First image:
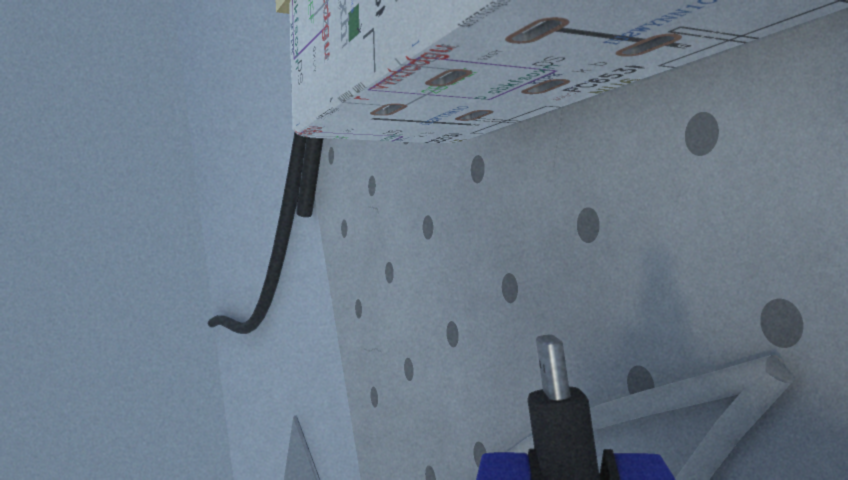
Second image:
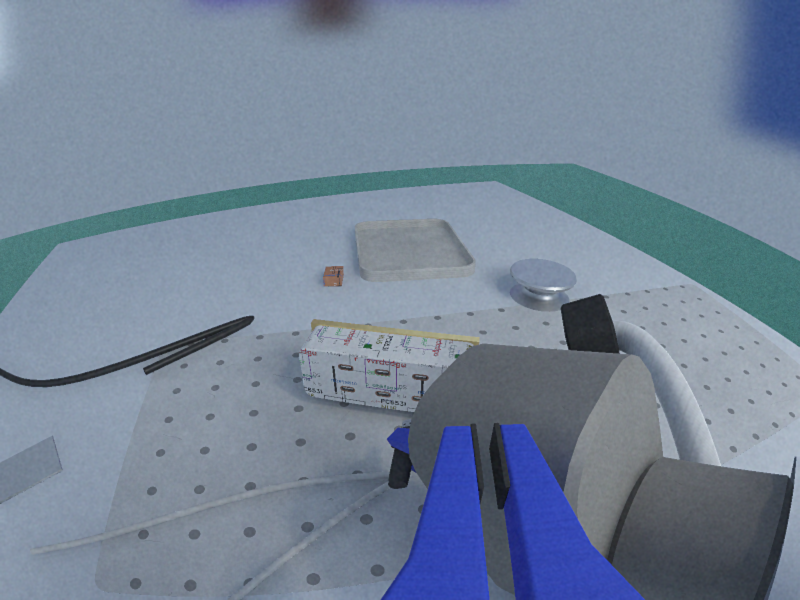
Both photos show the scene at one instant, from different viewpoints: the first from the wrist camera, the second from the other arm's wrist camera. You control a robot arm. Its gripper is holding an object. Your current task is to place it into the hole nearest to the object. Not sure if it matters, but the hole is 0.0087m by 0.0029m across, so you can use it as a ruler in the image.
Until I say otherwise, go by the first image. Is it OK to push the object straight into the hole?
Not yet. Swing the object's back end 6° left, pivoting on its leading end. Twist it 27° clockwise, as seen from its back end. Then push it straight in.
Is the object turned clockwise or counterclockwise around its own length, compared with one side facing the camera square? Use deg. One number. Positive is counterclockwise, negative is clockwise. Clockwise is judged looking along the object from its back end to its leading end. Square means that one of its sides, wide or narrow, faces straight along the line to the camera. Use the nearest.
-7
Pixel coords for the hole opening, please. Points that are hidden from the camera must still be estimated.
(536, 30)
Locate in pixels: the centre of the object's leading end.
(548, 338)
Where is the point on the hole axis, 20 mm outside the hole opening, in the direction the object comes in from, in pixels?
(542, 189)
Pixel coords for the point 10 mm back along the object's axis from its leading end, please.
(559, 419)
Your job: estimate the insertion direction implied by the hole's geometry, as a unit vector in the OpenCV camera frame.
[-0.03, -1.00, 0.04]
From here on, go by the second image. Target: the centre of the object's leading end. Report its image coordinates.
(409, 420)
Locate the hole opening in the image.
(420, 377)
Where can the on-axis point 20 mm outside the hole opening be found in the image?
(415, 398)
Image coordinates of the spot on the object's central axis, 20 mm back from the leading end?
(404, 449)
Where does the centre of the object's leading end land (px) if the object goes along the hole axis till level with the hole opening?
(420, 377)
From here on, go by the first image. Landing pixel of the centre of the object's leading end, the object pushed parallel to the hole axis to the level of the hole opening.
(536, 31)
